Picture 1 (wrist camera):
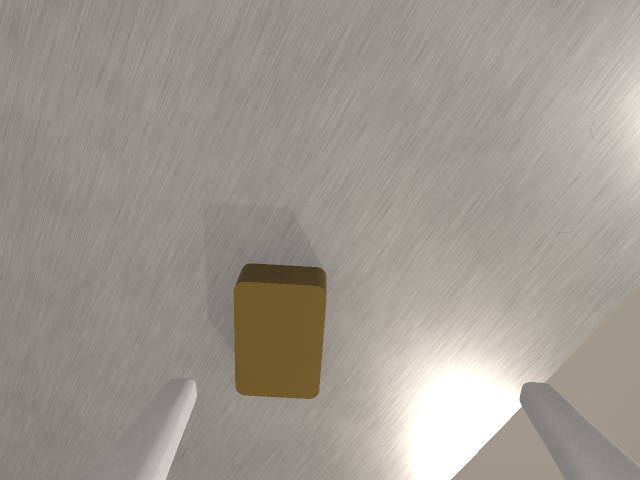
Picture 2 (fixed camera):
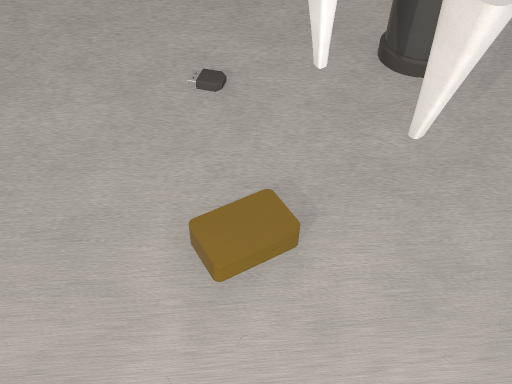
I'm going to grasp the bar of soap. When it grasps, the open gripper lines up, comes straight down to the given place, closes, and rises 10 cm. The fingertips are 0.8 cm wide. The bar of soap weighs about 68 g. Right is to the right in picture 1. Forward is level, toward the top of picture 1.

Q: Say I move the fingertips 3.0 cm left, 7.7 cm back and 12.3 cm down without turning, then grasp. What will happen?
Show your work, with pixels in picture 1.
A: Open fingertips: (217, 344) and (355, 345)
Their height above the table: 1.2 cm
Way in: clear.
The fingers overlap it by 1.1 cm from their tips.
Width at the pads: 4.9 cm
Once gripped, the pads press on it head-on.
Weight: about 68 g
Center of mass: (280, 332), 0.9 cm horizontally from the middle of where it's gripped
The pads can hold that.
Answer: It's held firmly, and lifts cleanly.

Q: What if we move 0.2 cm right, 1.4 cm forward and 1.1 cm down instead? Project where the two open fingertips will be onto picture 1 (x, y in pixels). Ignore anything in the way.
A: (208, 316) and (519, 319)

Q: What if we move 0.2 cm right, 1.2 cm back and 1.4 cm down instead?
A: (220, 387) and (498, 390)

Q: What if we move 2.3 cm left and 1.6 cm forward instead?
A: (92, 334) and (436, 339)

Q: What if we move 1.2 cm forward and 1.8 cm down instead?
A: (209, 309) and (500, 313)

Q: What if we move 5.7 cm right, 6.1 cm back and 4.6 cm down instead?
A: (382, 425) and (582, 428)

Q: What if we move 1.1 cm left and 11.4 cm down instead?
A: (237, 228) and (399, 230)
